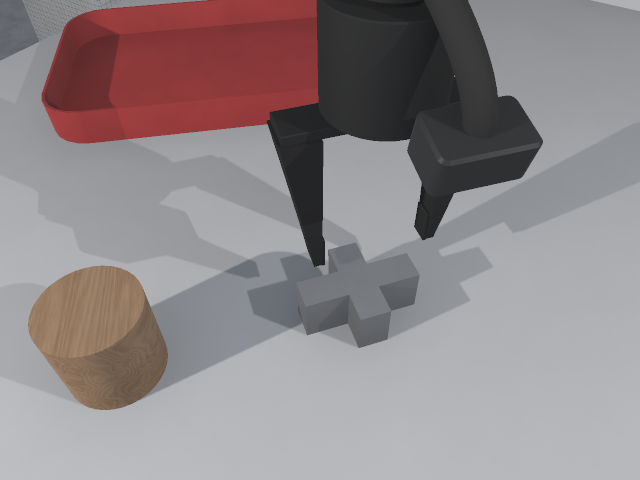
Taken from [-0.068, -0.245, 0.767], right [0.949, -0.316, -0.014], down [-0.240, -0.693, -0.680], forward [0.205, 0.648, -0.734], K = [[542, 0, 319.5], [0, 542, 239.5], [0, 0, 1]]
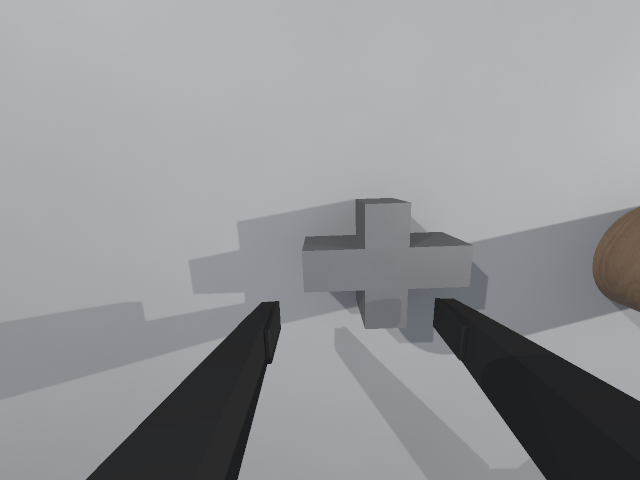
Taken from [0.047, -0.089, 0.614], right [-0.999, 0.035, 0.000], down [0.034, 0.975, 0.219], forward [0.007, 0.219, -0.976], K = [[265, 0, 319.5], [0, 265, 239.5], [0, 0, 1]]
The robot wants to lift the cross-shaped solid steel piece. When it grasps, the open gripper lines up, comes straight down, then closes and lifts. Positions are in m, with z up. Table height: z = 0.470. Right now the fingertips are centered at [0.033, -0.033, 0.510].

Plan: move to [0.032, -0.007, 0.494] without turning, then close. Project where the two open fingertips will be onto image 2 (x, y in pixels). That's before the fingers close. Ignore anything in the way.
[290, 345] and [420, 342]

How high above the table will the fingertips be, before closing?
0.024 m

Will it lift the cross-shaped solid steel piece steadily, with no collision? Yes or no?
No
